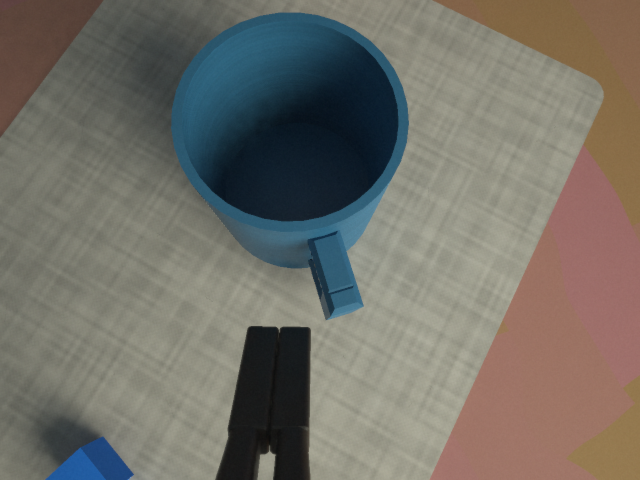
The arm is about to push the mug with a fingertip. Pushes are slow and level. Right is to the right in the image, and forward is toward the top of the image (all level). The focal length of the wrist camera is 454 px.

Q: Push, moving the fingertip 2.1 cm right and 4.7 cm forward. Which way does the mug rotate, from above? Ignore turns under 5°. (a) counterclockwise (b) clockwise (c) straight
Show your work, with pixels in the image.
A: The push goes from [279, 338] to [342, 199].
In the image, it goes mostly up.
The center of mass is at [299, 179]. Projected to the push's height, it's at [296, 141].
The push's line passes right of the center of mass.
Pushing up, right of the center of mass, turns it counterclockwise.
Answer: a

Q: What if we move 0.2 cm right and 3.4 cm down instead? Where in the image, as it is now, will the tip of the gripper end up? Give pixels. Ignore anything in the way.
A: [289, 337]

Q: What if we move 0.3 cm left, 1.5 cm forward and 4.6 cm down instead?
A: [280, 301]
